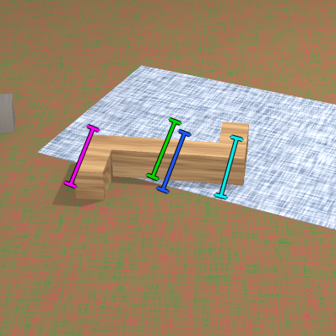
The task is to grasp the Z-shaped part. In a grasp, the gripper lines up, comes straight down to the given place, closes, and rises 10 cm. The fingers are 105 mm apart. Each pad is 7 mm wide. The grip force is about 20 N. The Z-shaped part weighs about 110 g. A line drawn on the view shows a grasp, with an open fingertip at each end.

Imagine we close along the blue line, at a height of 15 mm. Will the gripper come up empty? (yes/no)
no
